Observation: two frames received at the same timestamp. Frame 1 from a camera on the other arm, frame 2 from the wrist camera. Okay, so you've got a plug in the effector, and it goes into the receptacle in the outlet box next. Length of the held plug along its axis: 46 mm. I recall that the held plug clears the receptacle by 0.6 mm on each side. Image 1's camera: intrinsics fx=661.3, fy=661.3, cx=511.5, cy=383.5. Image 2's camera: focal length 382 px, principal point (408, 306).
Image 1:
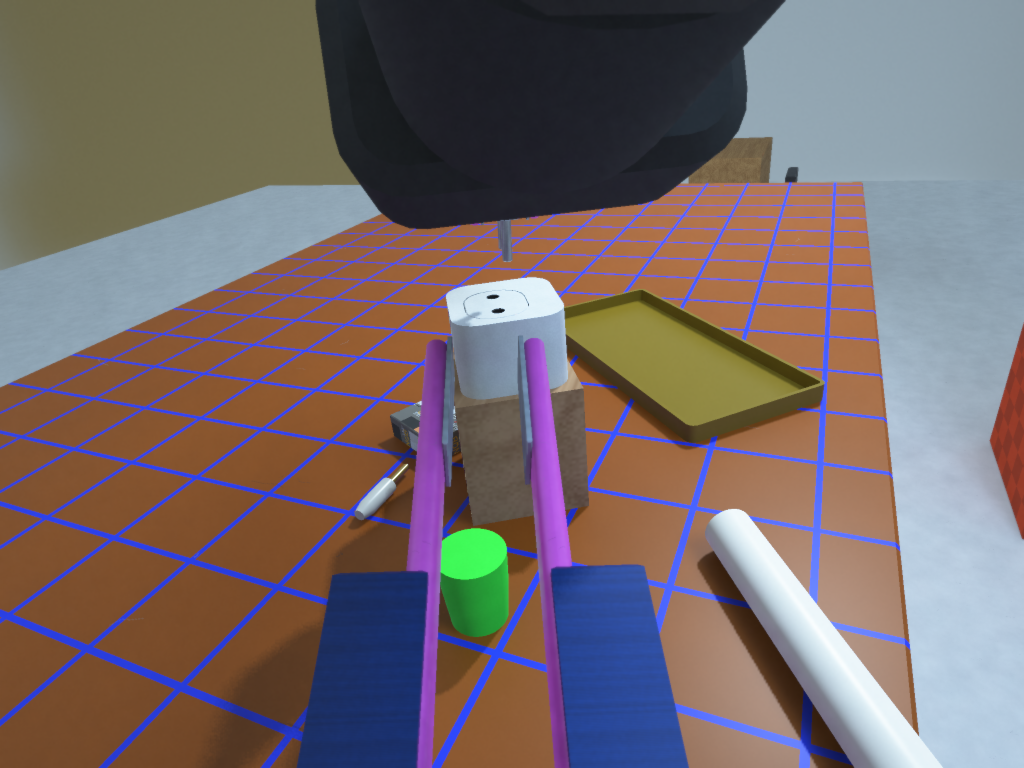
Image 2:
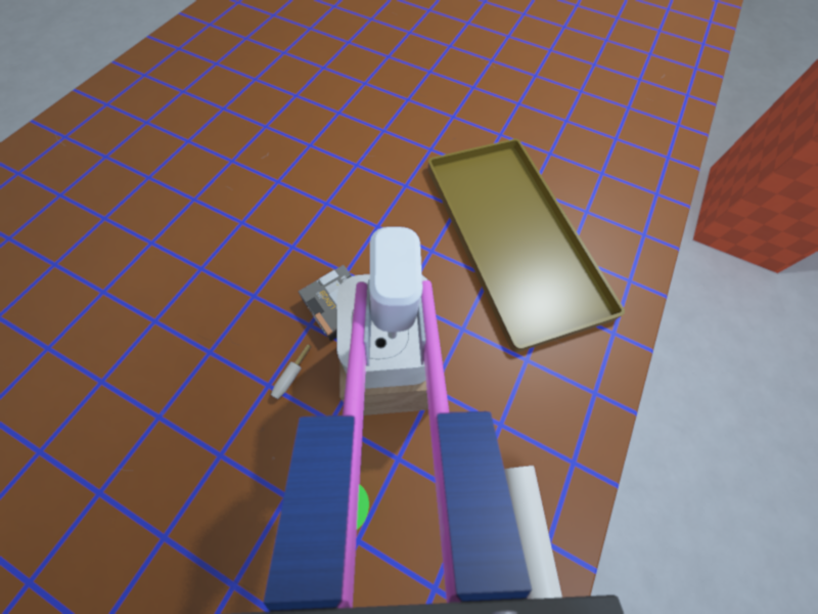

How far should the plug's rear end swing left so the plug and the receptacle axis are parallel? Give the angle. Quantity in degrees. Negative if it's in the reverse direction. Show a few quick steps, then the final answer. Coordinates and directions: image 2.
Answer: Tip at (391, 315)
30 mm back along its center line: (394, 284)
If it were straight, that would be at (390, 284)
The difference has a component of 3.3 px right
At about 2.59 px/mm, that's 3.3 / 2.59 = 1.3 mm
Its rear end leans asin(1.3 / 30) = 2° that way, so its tip points left
Answer: 2
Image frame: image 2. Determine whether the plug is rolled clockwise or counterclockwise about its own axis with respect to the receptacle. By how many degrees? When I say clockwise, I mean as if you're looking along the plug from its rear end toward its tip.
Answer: 3 degrees clockwise
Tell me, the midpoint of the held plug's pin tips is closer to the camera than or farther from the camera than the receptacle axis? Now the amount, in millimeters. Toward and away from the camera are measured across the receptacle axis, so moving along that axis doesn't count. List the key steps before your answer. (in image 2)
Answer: Image 2: tip at (391, 315), receptacle at (379, 325)
Image 1: tip at (505, 254), receptacle at (495, 303)
Let g be the gap along the axis, d the offset away from image 2's camera, and s the offset to the right in image 2
s ≈ 6.2 mm
In image 2 it looks 4.0 mm out along the axis: 0.38 g + 0.92 d - 0.04 s = 4.0
In image 1 it looks 20.7 mm out along the axis: 0.94 g + 0.35 d + 0.04 s = 20.7
Solving: g = 23.7 mm, d = -5.2 mm
Answer: 5.2 mm closer
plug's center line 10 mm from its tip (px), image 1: (504, 232)
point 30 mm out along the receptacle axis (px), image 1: (488, 239)
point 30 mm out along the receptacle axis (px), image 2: (376, 300)
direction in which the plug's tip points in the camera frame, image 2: [-0.07, 0.42, 0.90]
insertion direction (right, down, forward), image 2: [-0.03, 0.42, 0.91]
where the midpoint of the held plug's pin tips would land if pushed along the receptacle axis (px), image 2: (392, 334)
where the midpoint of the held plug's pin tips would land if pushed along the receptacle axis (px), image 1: (510, 305)
